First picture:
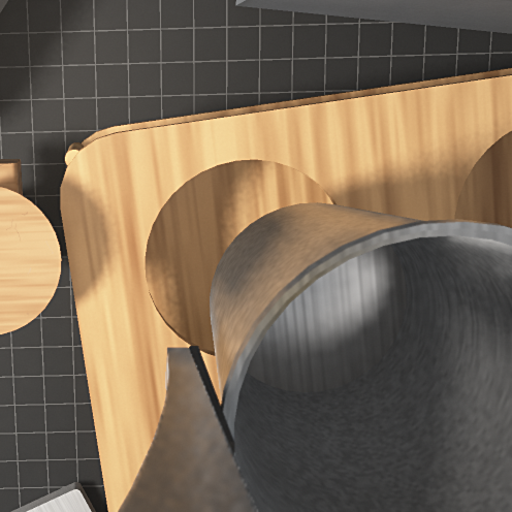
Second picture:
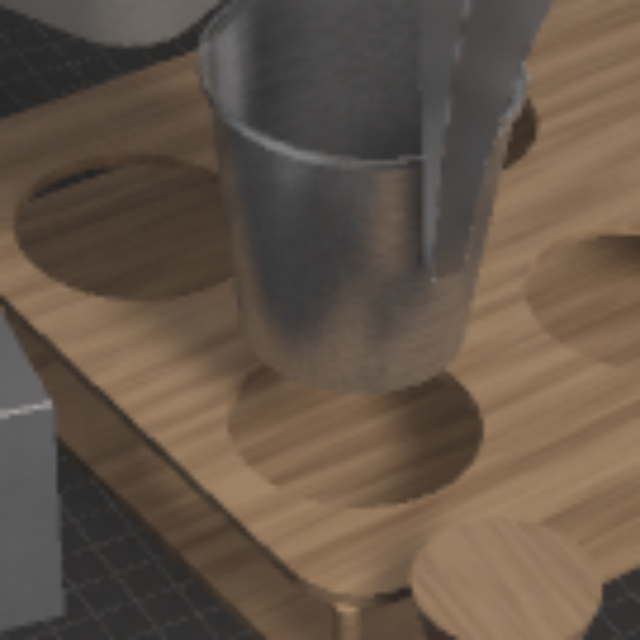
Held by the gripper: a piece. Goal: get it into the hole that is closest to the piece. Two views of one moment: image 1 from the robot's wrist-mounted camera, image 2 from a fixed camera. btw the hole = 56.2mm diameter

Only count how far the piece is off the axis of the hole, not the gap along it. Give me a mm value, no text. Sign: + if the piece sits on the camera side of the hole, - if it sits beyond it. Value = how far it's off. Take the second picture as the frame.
-12.1

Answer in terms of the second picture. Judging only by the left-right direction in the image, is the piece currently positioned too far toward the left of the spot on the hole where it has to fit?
Yes

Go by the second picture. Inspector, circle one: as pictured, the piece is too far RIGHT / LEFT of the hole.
Left

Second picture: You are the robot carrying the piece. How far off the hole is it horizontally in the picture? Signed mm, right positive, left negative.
-1.5 mm
